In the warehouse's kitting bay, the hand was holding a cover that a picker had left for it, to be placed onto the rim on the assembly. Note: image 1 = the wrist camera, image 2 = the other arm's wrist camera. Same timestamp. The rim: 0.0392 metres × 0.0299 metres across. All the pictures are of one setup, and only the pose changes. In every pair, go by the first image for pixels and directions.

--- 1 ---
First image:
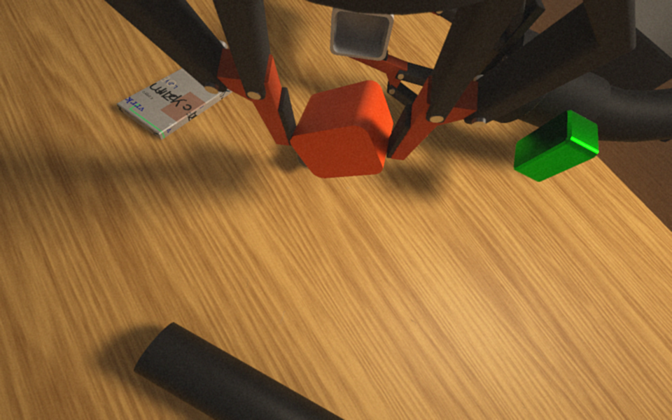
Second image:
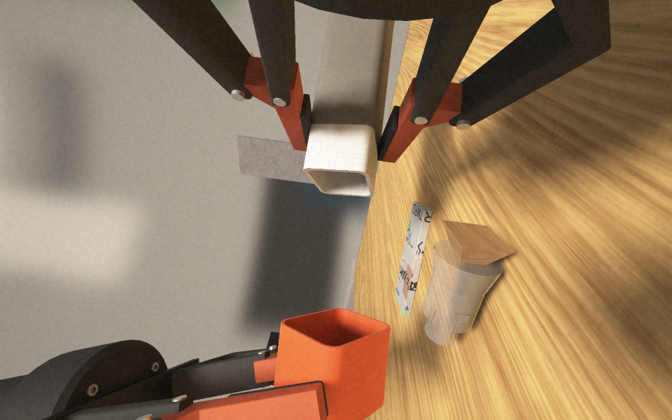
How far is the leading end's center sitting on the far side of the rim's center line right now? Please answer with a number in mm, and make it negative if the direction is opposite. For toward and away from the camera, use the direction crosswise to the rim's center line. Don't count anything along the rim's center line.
7.1
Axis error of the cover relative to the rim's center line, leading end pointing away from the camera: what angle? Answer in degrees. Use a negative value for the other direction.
0.2
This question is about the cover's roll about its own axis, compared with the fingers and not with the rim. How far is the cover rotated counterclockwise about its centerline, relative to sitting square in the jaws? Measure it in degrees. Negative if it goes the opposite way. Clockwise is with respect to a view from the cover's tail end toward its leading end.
29.4
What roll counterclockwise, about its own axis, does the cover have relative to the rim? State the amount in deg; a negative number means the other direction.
29.4

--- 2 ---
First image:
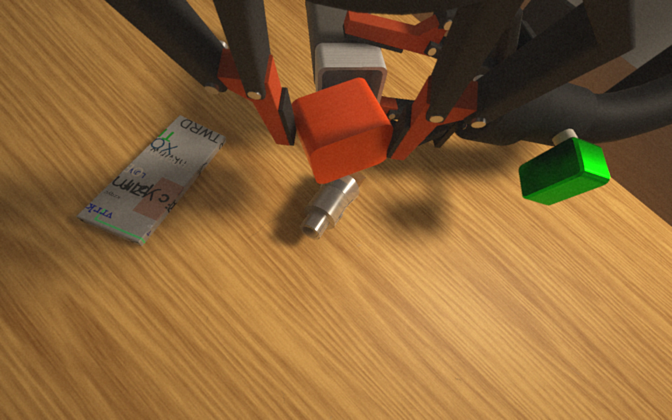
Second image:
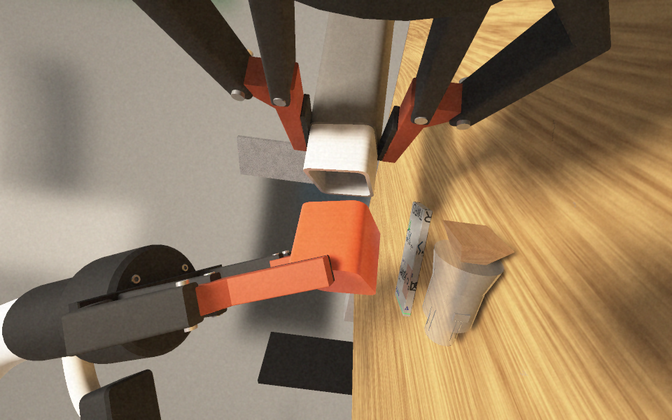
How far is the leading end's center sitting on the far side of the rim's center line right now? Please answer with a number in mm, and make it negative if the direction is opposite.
-2.3
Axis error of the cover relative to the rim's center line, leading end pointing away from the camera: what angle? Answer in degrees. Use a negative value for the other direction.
-5.5
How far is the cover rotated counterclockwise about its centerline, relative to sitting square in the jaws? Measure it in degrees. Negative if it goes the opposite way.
8.3
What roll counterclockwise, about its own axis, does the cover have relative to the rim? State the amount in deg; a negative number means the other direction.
9.3

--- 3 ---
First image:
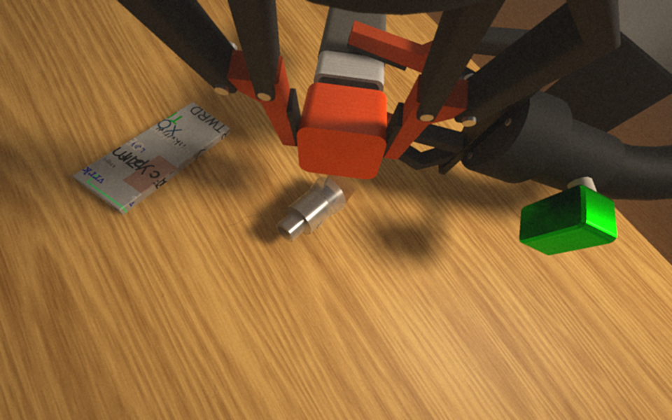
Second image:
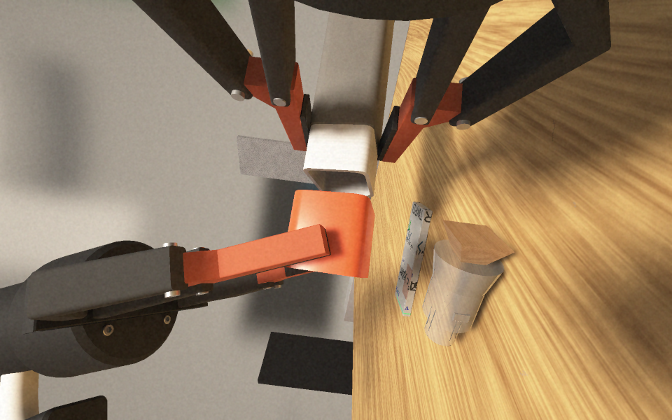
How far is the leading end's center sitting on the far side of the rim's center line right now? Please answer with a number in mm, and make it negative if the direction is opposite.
0.0
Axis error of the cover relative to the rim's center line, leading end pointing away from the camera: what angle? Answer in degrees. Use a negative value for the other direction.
0.0
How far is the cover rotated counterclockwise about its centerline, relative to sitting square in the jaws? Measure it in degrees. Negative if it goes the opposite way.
0.0
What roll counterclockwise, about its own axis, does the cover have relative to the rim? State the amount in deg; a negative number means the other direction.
0.0

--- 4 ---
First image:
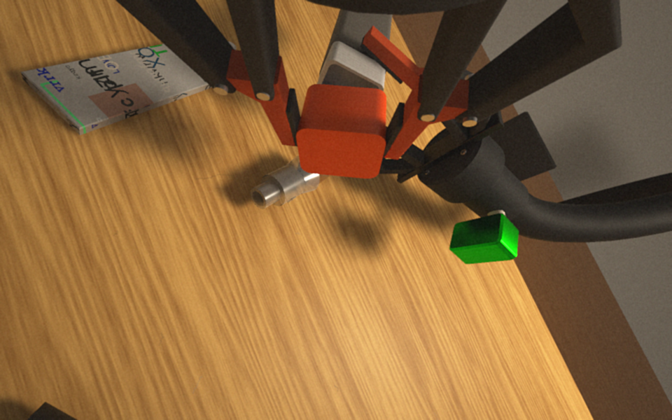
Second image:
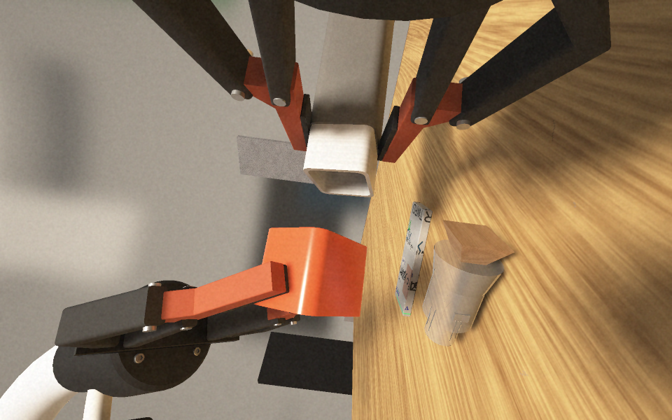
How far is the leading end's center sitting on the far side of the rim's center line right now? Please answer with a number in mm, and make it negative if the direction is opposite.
-6.6
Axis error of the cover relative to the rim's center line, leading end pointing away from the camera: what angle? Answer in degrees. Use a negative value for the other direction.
-1.9
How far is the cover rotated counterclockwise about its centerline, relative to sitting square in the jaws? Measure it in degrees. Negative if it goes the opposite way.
3.1
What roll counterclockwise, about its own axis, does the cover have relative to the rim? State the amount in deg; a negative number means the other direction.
22.5

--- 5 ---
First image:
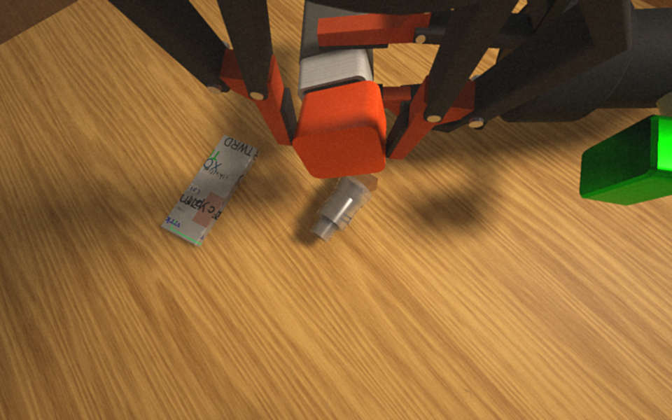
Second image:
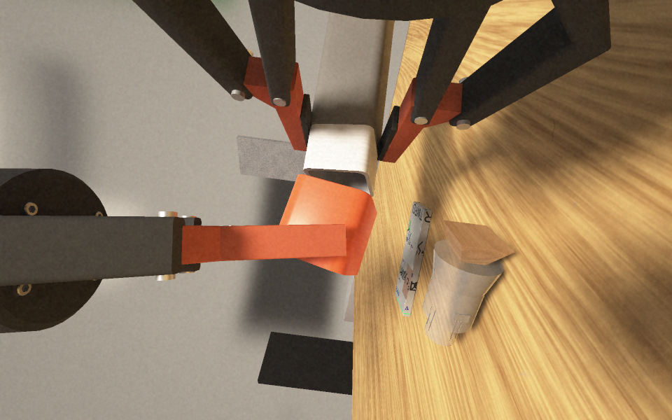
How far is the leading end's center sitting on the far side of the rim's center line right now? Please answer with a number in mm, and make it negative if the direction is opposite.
0.2
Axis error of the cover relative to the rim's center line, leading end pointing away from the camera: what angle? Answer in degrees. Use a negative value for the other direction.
10.6
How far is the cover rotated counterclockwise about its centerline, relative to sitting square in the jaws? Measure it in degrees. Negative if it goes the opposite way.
21.7
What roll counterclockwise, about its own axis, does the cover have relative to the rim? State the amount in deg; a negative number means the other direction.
0.3

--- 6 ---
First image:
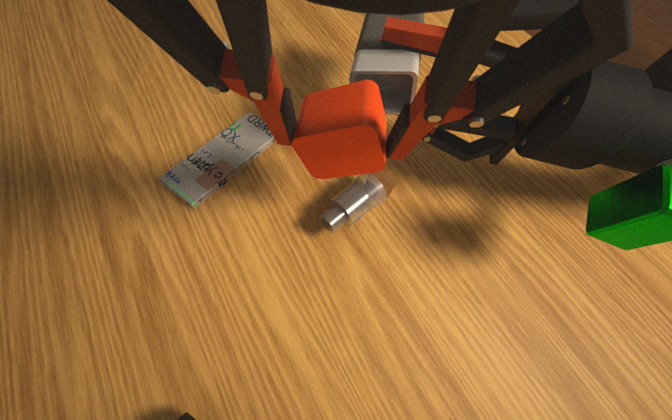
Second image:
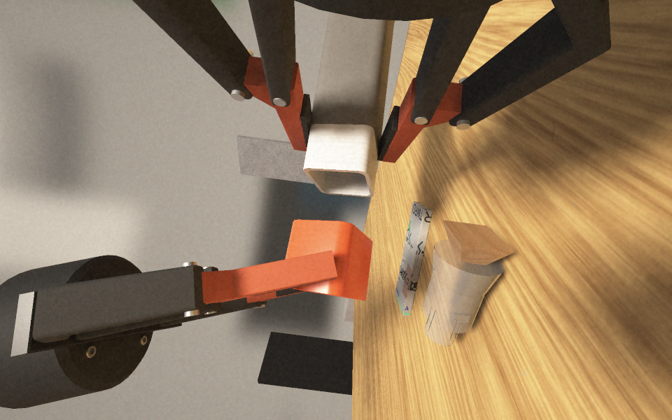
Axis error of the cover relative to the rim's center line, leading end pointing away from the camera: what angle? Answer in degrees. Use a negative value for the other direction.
1.2
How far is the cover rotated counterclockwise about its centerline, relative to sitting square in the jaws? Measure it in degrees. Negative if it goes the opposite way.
23.4
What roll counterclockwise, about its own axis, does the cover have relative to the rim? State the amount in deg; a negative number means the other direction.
12.3
